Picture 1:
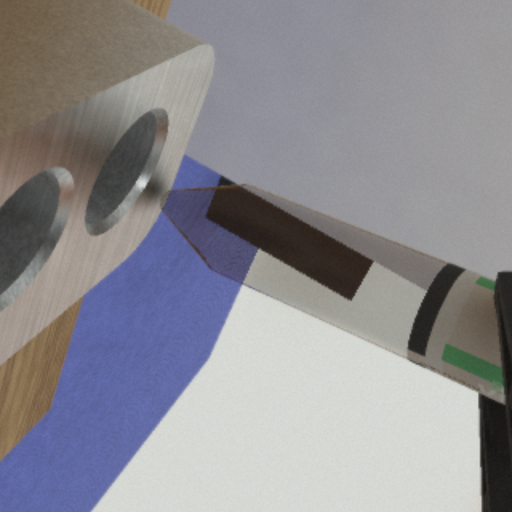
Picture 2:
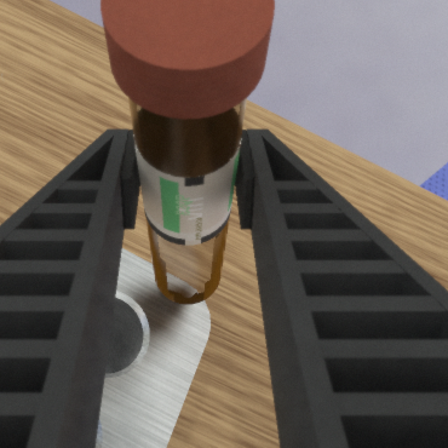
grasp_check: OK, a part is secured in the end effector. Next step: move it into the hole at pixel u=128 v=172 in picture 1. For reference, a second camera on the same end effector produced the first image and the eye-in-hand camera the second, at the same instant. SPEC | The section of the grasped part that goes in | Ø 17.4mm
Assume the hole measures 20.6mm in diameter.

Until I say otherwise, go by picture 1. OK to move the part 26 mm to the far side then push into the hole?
Not yet. That move goes the wrong way. Tilt the part's rear end 6° toward the bottom of the picture and 18° to the far side, pivoting on its leading end. Shift the part 26 mm to the near side. Then guide it straight in.
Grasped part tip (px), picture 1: (167, 200)
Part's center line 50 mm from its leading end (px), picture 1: (401, 299)
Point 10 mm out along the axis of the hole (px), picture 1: (181, 203)
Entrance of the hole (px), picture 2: (106, 331)
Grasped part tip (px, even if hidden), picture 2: (187, 290)
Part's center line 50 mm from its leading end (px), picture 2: (187, 215)
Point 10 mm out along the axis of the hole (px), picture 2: (115, 318)
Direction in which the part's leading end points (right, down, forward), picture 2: [0.00, 0.50, 0.87]
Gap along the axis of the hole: 1 mm
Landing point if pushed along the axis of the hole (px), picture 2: (186, 291)
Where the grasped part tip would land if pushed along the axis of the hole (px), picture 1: (163, 198)
